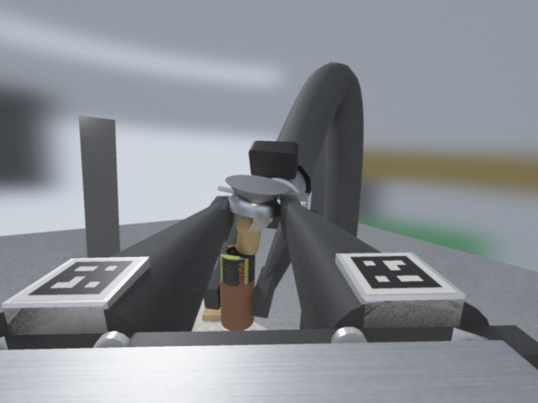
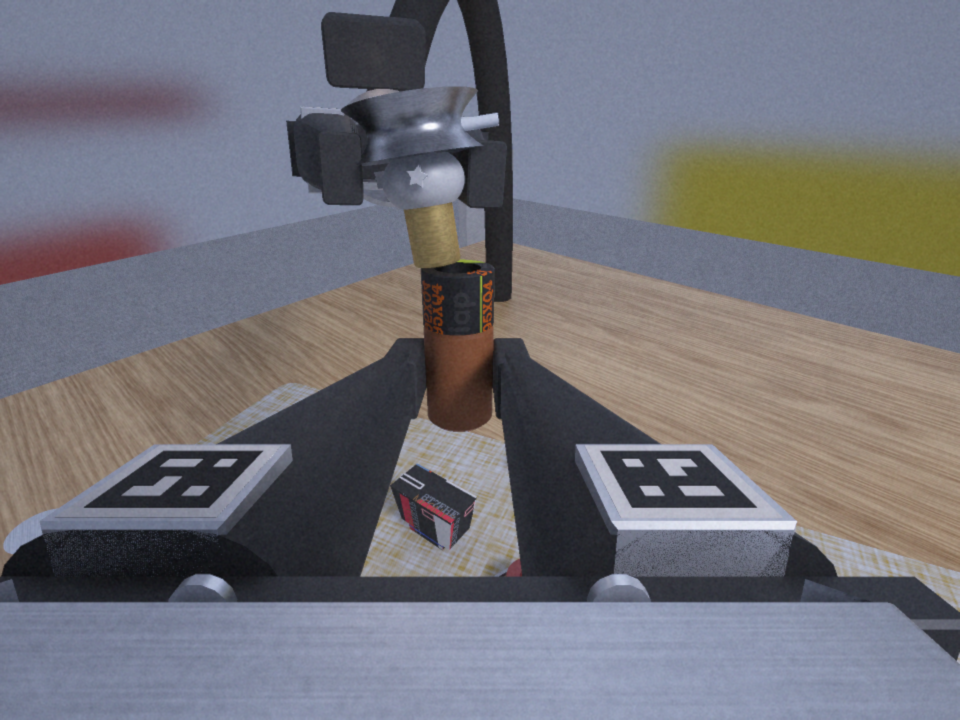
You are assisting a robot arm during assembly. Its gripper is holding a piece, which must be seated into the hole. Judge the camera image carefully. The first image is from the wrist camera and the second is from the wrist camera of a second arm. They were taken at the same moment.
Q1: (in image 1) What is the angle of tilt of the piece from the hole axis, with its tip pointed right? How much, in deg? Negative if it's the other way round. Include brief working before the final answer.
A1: Tip at [246, 249]
30 mm back along its center line: [254, 203]
If it were straight, that would be at [247, 201]
The difference has a component of 6.6 px right
At about 1.76 px/mm, that's 6.6 / 1.76 = 3.8 mm
Its tail end leans asin(3.8 / 30) = 7° that way, so its tip points left
Answer: -7
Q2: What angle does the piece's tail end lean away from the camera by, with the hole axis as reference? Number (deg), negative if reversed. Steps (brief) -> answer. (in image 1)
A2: If it were straight, the piece would be seen about 64° from end-on
It's seen about 60° from end-on
Its tail end leans 64 - 60 = 4° toward the camera, so its tip points away from the camera
Answer: -4
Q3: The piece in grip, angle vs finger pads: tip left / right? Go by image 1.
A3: left
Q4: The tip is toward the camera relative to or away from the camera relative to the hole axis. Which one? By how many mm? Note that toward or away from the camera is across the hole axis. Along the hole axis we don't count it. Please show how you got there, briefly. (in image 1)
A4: Image 1: tip at [246, 249], hole at [237, 250]
Image 2: tip at [437, 262], hole at [457, 267]
Let g be the gap along the axis, d the offset away from image 1's camera, and s the offset to the right in image 1
s ≈ 5.7 mm
In image 1 it looks 0.9 mm out along the axis: 0.9 g + 0.44 d - 0.01 s = 0.9
In image 2 it looks 1.4 mm out along the axis: 0.97 g - 0.22 d - 0.06 s = 1.4
Solving: g = 1.6 mm, d = -1.0 mm
Answer: toward, 1.0 mm
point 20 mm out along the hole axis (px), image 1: [237, 219]
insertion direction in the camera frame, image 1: [-0.03, 0.96, 0.27]
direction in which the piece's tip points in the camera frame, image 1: [-0.16, 0.93, 0.33]
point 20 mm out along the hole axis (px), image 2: [456, 195]
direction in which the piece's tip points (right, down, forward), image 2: [0.14, 0.92, 0.37]
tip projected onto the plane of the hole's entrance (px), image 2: [437, 268]
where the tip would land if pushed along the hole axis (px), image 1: [246, 251]
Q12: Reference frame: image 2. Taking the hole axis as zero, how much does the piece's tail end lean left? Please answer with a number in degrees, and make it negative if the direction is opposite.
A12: 8
